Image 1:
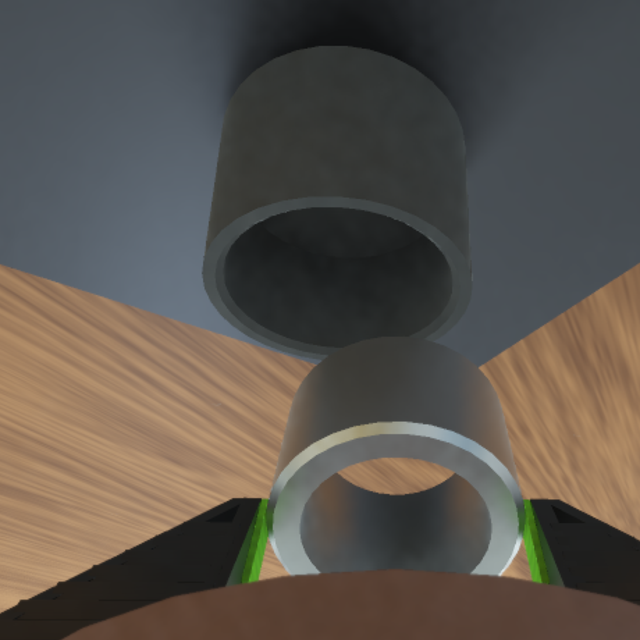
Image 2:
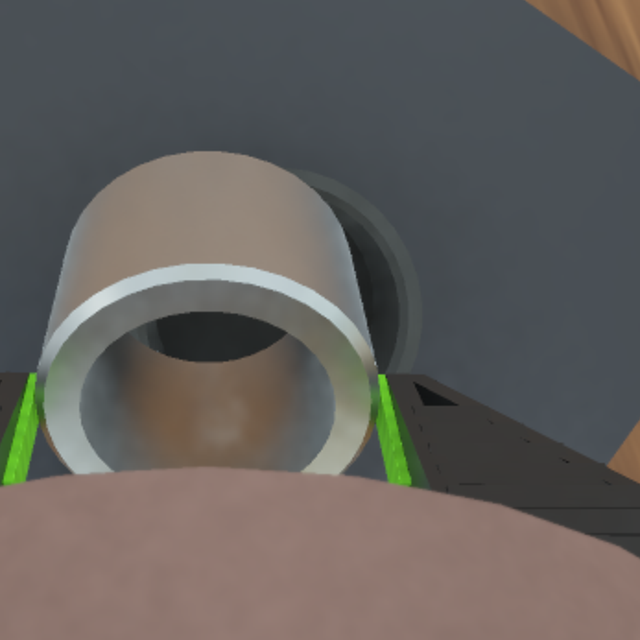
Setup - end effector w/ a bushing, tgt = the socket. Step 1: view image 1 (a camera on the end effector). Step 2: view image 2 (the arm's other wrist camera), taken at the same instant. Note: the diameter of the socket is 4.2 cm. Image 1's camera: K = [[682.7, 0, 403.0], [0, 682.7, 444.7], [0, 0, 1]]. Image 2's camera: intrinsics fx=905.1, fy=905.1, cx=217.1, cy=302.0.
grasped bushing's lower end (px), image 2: (208, 281)
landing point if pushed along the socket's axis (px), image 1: (396, 317)
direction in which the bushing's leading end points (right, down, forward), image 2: [-0.01, -0.58, 0.81]
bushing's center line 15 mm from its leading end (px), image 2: (207, 350)
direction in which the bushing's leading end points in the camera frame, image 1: [-0.01, -0.58, 0.81]
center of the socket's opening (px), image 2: (273, 317)
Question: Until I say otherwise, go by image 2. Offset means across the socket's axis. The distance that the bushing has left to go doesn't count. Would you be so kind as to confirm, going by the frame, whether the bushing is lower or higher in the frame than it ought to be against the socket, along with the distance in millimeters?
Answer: Higher, 7.5 mm
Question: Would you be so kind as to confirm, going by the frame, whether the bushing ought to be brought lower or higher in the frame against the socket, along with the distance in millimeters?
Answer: Lower, 7.5 mm
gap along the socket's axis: 24.9 mm
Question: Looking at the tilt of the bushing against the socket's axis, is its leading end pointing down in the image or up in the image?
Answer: up
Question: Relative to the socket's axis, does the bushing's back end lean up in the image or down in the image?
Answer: down
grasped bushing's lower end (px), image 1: (396, 433)
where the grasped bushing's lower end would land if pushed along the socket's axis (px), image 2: (208, 272)
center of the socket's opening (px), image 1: (339, 293)
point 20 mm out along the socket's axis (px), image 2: (282, 332)
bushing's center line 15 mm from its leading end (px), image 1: (396, 486)
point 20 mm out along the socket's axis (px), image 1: (335, 389)
